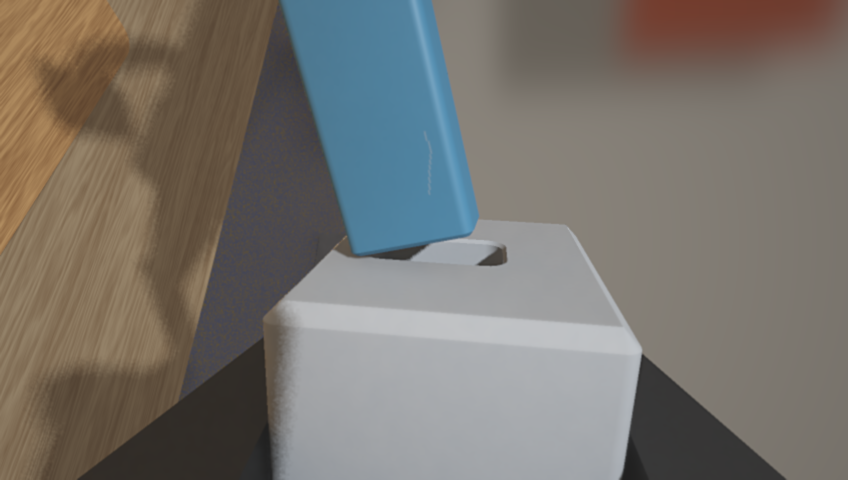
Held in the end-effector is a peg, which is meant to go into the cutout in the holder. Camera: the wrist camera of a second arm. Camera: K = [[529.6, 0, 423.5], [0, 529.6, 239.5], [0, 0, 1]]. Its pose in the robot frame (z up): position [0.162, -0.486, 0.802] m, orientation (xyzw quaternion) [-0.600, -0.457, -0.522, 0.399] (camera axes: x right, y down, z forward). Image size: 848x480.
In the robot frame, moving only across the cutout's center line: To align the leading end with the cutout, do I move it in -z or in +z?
+z

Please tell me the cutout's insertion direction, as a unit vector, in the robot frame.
[1.00, 0.00, -0.07]

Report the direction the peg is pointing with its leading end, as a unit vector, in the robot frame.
[0.98, 0.02, 0.20]
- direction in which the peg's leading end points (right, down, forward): [0.24, 0.94, 0.25]

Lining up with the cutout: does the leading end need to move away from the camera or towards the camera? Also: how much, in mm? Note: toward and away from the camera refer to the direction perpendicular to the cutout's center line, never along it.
5 mm away
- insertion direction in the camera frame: [-0.03, 0.96, 0.27]
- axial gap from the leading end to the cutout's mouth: 3 mm

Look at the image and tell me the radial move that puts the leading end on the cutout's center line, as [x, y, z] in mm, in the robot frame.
[0.2, 4.9, 2.4]
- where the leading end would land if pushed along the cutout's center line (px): (416, 257)

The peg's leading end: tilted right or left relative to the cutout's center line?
right

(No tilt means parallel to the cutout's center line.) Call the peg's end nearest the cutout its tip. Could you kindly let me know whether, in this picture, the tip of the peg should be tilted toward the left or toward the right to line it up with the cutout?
The tip should be tilted toward the left.

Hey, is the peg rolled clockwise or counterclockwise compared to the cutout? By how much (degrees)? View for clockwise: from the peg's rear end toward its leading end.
4.4 degrees clockwise
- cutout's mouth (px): (436, 249)
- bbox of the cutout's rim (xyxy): [362, 234, 504, 266]
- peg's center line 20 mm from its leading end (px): (382, 101)

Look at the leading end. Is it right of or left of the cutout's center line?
left

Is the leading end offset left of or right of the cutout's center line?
left
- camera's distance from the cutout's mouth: 8.3 cm
